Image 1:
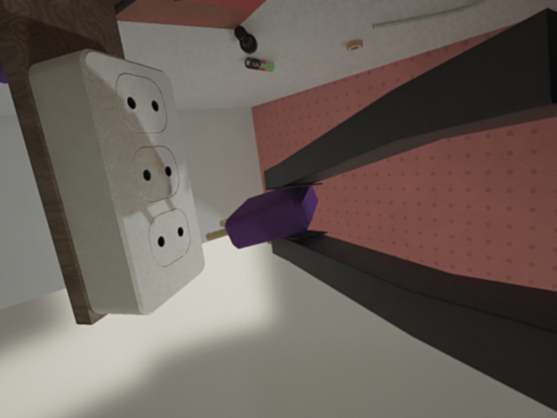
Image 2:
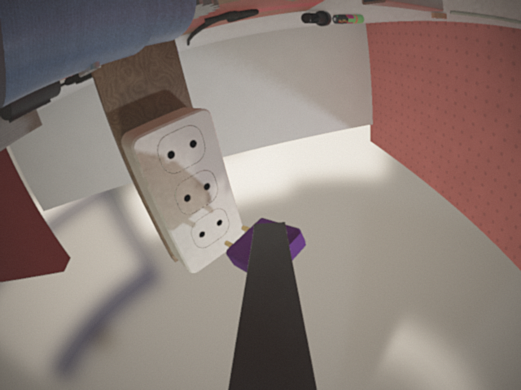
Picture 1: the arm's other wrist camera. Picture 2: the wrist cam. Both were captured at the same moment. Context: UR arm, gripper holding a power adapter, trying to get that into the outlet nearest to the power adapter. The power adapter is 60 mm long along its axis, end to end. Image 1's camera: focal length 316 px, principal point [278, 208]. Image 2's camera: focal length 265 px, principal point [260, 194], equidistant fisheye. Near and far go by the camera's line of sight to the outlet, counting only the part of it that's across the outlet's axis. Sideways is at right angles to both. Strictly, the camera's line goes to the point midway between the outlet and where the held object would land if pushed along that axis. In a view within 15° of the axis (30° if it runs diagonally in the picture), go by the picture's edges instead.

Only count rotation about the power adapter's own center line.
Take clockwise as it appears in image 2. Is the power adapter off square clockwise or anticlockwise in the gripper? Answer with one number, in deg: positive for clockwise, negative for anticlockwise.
-16
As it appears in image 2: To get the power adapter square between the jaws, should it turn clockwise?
yes
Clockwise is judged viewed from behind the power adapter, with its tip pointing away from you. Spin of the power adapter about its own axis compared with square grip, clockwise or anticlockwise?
anticlockwise
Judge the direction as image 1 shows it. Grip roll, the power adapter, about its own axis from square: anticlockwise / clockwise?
anticlockwise
